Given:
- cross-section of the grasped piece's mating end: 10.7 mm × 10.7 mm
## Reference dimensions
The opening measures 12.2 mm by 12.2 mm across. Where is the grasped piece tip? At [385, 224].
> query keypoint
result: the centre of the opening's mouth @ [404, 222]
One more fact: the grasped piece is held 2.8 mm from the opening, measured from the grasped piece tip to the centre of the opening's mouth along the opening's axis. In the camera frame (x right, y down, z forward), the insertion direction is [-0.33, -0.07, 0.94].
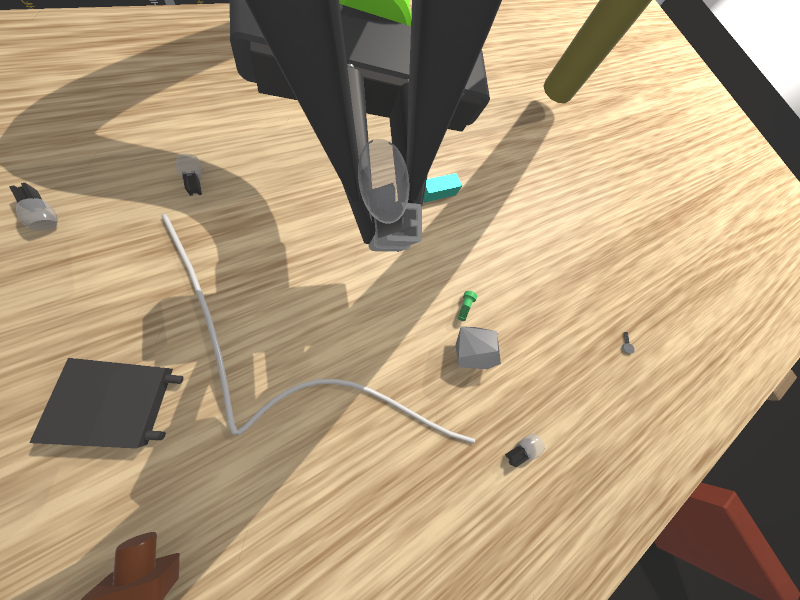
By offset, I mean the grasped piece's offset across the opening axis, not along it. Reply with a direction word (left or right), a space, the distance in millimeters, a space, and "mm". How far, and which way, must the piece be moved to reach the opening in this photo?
right 10.0 mm
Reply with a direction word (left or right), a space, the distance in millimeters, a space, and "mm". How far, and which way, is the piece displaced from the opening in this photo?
left 10.0 mm
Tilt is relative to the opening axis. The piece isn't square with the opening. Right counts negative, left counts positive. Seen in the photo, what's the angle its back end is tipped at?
17°
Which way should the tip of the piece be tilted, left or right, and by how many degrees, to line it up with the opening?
Left, 17 degrees
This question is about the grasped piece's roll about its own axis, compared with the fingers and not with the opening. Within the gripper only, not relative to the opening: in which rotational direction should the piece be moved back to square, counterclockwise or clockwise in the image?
Clockwise
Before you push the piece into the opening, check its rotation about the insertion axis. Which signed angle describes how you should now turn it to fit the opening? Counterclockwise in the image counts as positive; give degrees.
-17°
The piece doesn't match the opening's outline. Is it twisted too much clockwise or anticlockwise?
anticlockwise
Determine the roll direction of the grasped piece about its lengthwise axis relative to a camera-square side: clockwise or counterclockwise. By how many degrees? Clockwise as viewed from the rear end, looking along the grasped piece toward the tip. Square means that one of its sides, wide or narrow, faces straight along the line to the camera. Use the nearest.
counterclockwise, 18°
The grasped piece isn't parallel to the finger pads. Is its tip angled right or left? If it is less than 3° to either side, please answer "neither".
neither
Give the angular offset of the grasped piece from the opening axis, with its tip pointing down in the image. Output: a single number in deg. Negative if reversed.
+15
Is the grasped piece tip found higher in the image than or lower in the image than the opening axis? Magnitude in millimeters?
lower, 2.4 mm
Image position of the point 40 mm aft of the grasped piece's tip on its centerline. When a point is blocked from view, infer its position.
[382, 162]
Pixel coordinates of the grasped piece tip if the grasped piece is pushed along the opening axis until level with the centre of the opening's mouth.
[383, 225]
